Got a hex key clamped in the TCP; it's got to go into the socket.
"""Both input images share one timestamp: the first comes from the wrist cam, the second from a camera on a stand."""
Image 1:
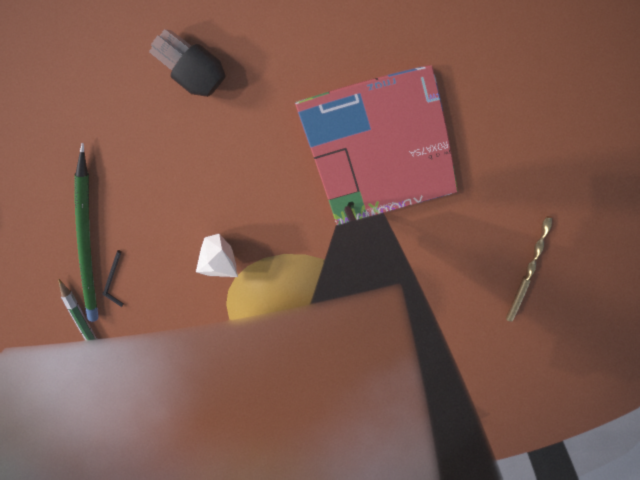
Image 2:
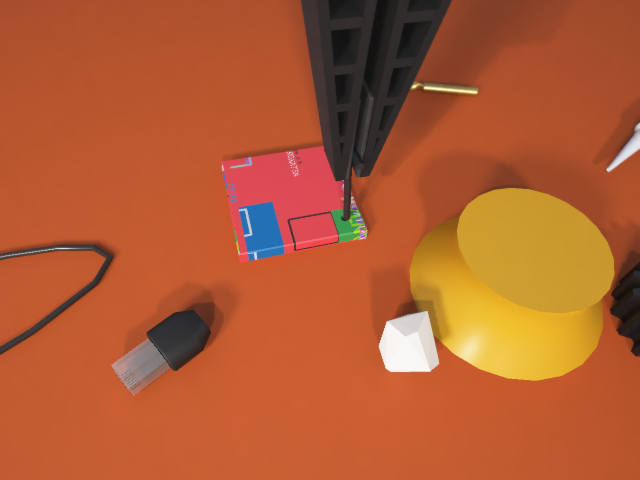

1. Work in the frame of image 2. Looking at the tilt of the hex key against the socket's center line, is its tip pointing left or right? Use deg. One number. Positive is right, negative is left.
4
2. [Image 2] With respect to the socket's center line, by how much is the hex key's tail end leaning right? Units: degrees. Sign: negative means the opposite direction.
-4
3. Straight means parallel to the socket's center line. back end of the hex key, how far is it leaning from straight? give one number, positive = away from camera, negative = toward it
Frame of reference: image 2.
+5°
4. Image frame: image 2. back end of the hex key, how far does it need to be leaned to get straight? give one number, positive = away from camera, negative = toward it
-5°
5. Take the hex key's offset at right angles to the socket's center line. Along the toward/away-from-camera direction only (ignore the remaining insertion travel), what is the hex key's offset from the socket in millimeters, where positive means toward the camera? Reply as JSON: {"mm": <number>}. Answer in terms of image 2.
{"mm": 1.7}
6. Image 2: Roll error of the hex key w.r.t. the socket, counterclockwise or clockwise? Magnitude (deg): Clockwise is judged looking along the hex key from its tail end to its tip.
Unclear from this view: probably between 30° clockwise and 5° counterclockwise. I'd look again from closer, or from another side.
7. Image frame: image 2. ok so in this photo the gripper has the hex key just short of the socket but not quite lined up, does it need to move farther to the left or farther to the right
farther to the left
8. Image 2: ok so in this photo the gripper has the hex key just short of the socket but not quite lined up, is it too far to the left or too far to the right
too far to the right
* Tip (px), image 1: [347, 208]
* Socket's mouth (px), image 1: [351, 205]
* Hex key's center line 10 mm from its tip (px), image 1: [351, 217]
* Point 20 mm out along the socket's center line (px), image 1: [354, 225]
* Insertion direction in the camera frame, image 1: [0.02, -0.47, 0.88]
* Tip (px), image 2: [346, 218]
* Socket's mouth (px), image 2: [344, 218]
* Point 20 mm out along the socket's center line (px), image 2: [348, 187]
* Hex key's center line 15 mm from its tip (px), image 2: [347, 193]
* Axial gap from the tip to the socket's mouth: 2.1 mm
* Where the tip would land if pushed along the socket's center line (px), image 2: [346, 221]
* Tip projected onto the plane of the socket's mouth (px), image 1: [347, 206]
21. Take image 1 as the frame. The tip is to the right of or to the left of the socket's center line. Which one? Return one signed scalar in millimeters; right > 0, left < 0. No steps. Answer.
-1.9
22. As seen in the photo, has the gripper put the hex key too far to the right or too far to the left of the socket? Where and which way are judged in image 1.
It has put it too far to the left.
